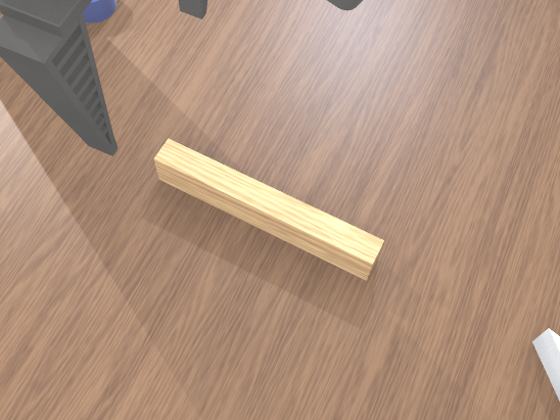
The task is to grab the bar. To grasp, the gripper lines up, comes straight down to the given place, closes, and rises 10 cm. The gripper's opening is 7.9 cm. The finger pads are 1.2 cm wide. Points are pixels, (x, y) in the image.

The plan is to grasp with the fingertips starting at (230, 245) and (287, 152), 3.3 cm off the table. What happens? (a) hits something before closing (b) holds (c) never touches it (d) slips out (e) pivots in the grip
c
